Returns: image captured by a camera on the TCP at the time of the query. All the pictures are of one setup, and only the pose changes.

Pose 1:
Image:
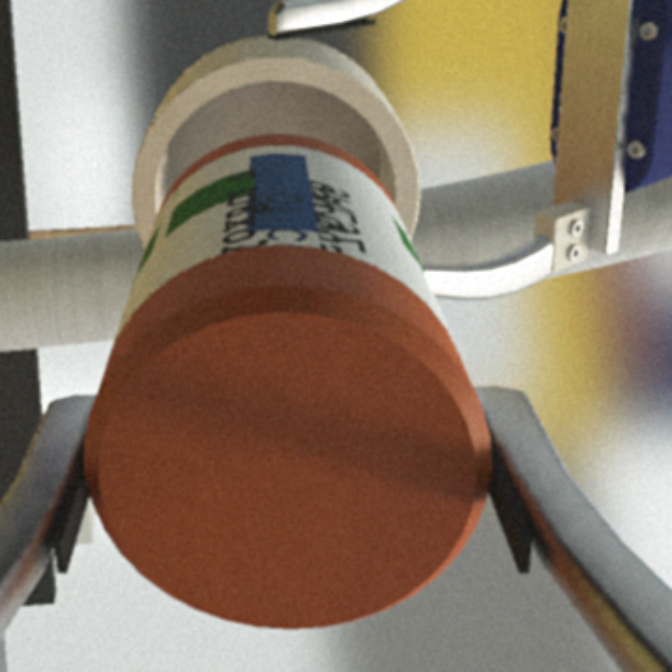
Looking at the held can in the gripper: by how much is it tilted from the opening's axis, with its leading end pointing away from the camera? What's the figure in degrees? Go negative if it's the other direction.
0.0

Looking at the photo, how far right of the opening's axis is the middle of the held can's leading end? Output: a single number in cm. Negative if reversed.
0.0

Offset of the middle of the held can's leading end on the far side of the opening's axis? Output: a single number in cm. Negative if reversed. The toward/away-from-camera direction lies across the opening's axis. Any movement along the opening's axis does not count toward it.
0.0

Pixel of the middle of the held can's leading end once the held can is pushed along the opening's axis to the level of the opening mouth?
(274, 200)

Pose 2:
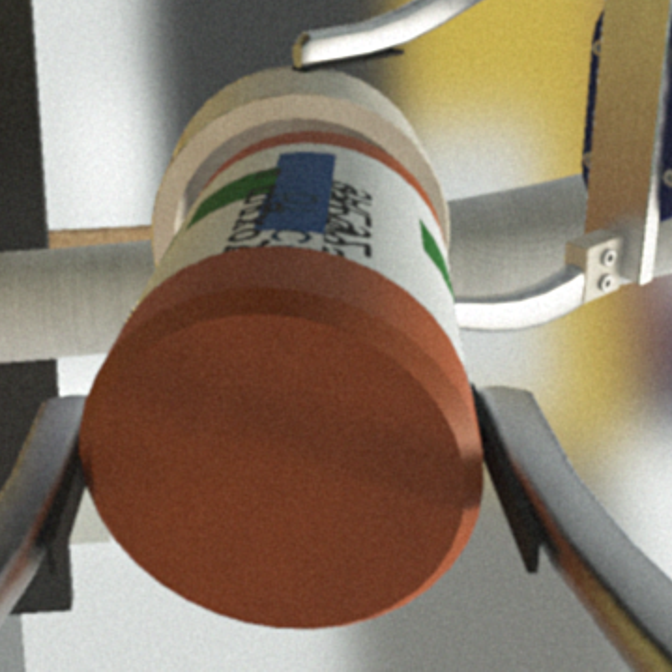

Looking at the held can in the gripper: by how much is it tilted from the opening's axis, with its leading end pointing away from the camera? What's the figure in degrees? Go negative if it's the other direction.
-0.2

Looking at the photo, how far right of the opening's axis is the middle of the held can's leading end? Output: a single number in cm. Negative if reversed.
0.3

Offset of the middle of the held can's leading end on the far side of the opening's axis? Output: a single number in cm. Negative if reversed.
-0.6

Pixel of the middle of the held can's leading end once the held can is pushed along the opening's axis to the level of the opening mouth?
(309, 209)

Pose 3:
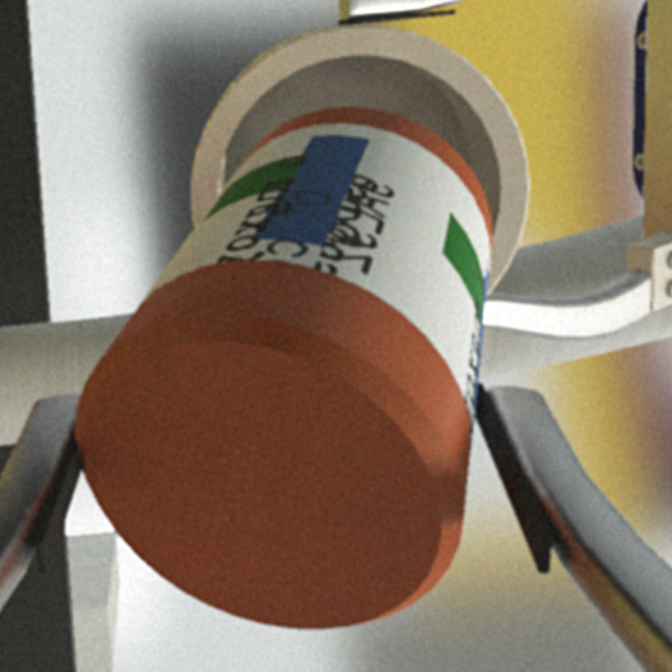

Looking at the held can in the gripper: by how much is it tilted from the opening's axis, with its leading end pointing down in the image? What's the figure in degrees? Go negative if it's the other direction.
-14.2

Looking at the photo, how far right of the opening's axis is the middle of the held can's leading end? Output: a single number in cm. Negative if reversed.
-0.1

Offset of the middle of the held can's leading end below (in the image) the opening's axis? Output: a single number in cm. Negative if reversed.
0.3

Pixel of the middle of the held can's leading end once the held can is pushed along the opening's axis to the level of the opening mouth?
(352, 216)

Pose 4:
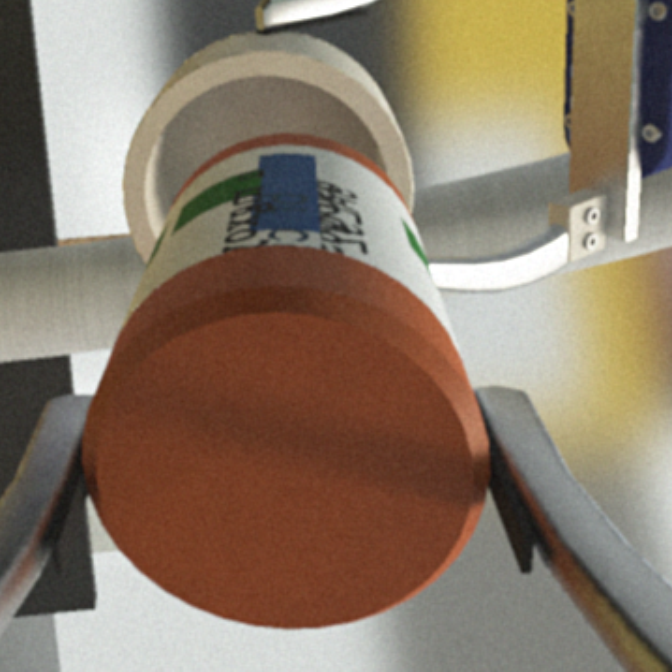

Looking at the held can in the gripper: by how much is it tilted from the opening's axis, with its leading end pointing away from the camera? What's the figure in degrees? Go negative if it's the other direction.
-0.2

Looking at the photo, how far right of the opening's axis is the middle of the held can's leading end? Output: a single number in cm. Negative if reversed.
0.5

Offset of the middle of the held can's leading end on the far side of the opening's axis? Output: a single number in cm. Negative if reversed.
0.1

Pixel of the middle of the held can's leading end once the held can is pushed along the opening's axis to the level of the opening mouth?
(288, 203)

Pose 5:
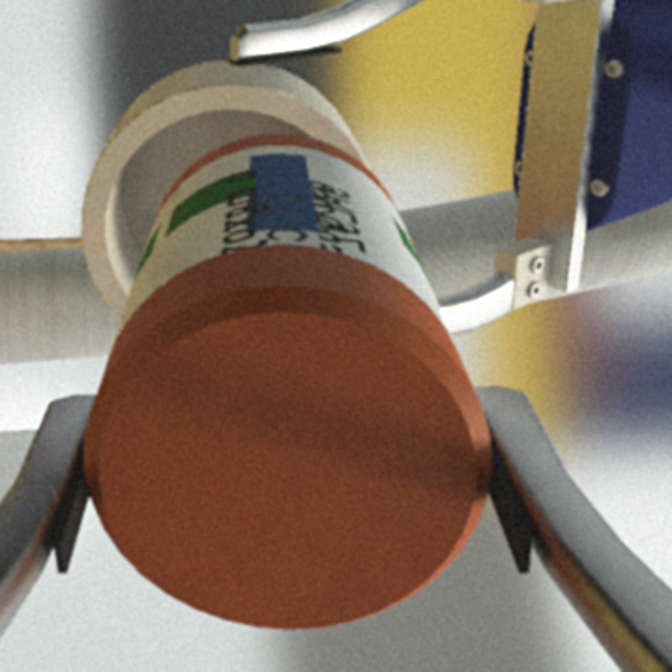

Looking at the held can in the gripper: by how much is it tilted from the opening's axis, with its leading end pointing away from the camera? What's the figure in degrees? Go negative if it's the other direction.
-0.8

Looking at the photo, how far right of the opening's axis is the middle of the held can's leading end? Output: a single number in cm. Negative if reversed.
0.8

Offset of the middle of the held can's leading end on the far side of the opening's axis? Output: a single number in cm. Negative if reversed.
-0.3

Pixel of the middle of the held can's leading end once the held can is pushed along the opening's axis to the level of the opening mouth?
(271, 218)

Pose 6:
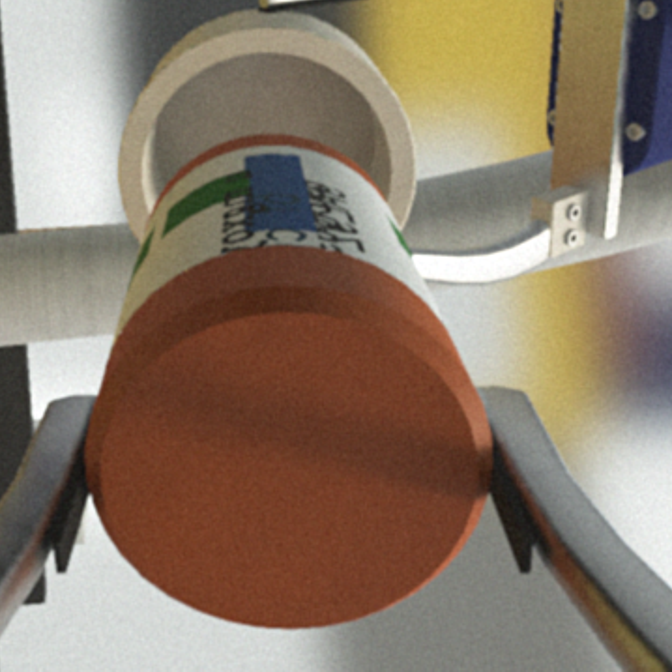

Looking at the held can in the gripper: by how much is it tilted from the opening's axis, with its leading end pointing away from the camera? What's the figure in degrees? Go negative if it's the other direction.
0.0

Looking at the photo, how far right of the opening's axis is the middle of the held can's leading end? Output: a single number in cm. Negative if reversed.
0.0

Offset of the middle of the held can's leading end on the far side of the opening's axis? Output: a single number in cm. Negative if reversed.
0.6

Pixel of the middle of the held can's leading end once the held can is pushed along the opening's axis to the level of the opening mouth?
(267, 207)

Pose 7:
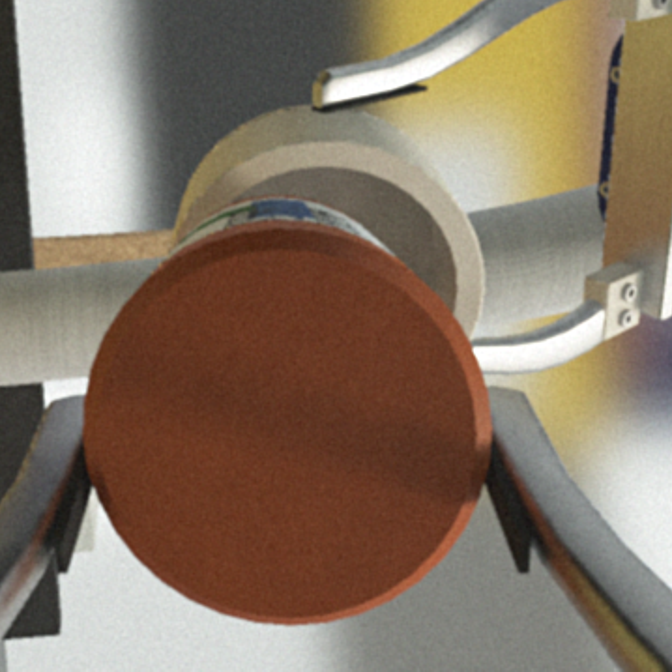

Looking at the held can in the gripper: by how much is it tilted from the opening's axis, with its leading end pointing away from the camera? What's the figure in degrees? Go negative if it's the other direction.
14.8

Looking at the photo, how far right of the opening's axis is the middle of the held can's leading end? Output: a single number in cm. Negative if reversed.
-0.8

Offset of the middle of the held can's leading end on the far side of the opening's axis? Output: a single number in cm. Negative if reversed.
0.0

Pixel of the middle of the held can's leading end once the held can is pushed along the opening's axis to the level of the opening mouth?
(276, 298)

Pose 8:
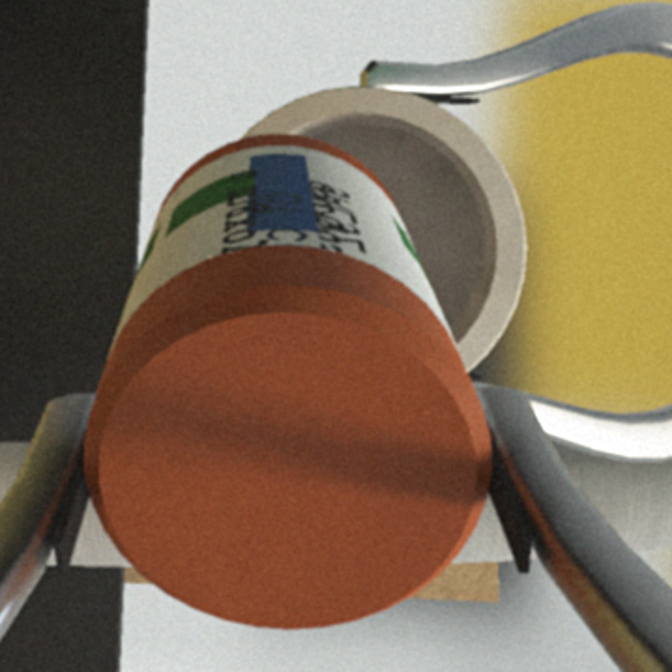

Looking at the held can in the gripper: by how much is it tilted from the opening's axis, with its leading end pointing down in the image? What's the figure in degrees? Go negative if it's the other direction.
-18.7

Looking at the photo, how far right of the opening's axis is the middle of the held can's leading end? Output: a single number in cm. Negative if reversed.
-1.3

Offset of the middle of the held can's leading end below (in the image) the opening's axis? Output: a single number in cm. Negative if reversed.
0.0

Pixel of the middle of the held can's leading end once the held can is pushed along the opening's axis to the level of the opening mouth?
(283, 249)
